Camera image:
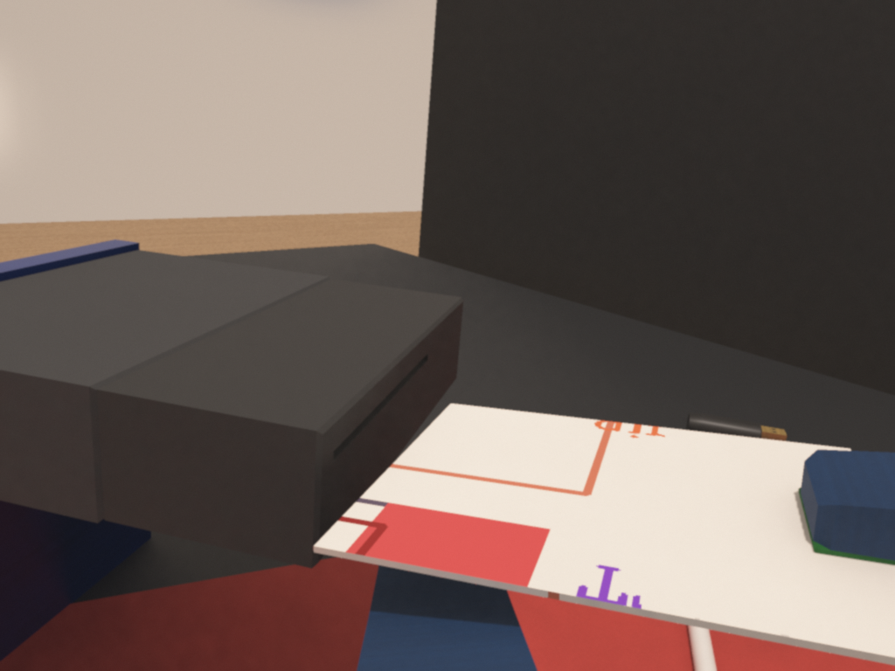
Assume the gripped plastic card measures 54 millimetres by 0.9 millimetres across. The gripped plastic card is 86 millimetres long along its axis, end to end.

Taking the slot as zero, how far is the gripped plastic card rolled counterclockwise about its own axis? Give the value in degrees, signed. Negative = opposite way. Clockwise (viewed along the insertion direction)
0
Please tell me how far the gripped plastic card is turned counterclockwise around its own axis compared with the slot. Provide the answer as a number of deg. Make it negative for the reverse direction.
0
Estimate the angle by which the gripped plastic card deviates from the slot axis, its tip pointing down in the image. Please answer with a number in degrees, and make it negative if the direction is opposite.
+3
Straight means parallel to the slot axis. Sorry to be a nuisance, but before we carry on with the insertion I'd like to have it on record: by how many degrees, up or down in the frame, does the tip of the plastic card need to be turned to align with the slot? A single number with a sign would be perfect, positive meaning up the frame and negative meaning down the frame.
+3°
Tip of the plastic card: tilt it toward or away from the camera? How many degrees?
Toward, 7°
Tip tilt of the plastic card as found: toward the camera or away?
As found, the tip is tilted 7° away from the camera.
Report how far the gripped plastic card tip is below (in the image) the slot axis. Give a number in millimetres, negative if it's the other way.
+11
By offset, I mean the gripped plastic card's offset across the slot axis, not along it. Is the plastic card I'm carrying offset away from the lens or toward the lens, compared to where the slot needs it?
It's offset toward the lens.
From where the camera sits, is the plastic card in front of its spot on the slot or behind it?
in front
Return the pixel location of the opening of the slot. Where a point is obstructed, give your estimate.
[389, 397]
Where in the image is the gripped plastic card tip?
[395, 462]
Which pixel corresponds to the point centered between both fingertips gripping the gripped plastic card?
[805, 523]
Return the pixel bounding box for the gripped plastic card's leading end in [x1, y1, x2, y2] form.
[317, 405, 447, 546]
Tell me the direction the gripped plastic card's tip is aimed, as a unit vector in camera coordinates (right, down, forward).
[-0.95, -0.08, 0.32]
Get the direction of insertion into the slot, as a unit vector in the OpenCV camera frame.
[-0.97, -0.15, 0.21]
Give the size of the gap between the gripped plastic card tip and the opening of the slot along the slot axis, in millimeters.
9 mm
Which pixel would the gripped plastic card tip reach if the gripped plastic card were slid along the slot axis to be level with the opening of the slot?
[343, 452]
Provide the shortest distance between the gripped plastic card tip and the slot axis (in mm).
23 mm
